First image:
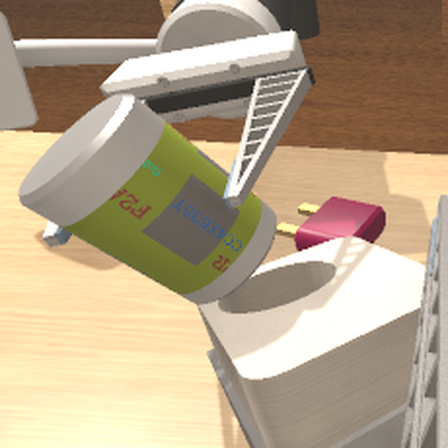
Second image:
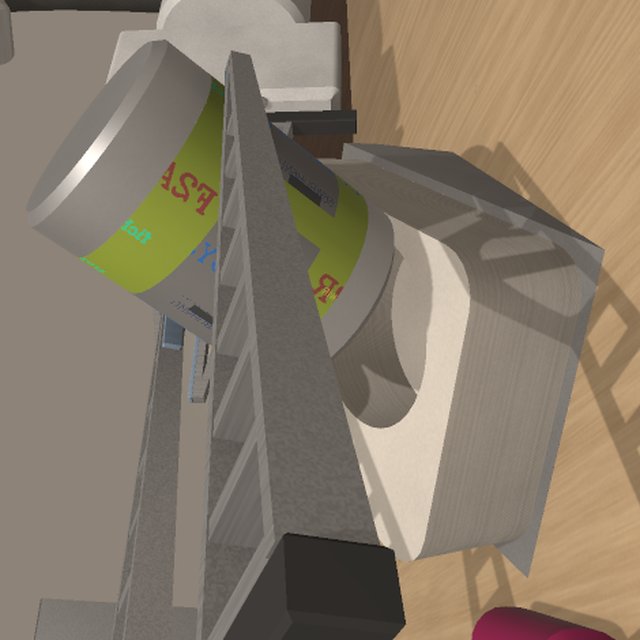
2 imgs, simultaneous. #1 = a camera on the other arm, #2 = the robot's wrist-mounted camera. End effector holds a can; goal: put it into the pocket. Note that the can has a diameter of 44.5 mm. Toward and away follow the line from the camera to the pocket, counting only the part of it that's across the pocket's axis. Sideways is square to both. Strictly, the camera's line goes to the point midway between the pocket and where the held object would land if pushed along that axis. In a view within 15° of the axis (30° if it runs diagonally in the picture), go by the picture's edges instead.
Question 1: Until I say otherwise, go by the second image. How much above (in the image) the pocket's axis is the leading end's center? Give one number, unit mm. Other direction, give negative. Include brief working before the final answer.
Leading end at [325, 296], pocket at [367, 328]
Gap along the axis ≈ 15.8 mm
Pushed straight in, it lands at [386, 294]
Its miss has a component of 33.5 px toward the top of the picture
Scale that way ≈ 4.38 px/mm
Offset = 33.5 / 4.38 = 7.6 mm
Answer: 7.6

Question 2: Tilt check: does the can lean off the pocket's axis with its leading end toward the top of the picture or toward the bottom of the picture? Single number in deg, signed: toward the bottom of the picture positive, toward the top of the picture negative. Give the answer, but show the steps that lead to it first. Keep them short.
Leading end at [325, 296]
50 mm back along its center line: [142, 164]
If it were straight, that would be at [99, 307]
The difference has a component of 140.5 px toward the top of the picture
At about 5.07 px/mm, that's 140.5 / 5.07 = 27.7 mm
Its rear end leans asin(27.7 / 50) = 34° that way, so its leading end points toward the bottom of the picture
Answer: 34

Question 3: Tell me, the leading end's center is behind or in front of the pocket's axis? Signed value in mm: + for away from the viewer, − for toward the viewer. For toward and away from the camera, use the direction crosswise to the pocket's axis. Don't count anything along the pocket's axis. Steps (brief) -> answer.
The second image: leading end at [325, 296], pocket at [367, 328]
The first image: leading end at [235, 255], pocket at [278, 284]
Let g be the gap along the axis, d the offset away from the second image's camera, and s the offset downward in the second image
s ≈ -7.7 mm
In the second image it looks 8.4 mm out along the axis: 0.85 g + 0.53 d + 0.01 s = 8.4
In the first image it looks 15.9 mm out along the axis: 0.95 g - 0.27 d + 0.19 s = 15.9
Solving: g = 15.7 mm, d = -9.1 mm
Answer: -9.1

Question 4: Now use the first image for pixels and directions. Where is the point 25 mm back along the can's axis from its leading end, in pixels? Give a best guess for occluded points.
[179, 216]

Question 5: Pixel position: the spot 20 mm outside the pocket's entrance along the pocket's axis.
[263, 237]

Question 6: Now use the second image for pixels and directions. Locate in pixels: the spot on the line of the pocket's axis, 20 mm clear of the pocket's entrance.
[292, 333]

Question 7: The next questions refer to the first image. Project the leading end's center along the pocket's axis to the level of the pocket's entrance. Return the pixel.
[248, 292]

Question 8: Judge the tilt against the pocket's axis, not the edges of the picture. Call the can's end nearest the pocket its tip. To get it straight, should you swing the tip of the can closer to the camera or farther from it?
closer

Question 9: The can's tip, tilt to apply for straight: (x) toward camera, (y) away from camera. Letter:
x
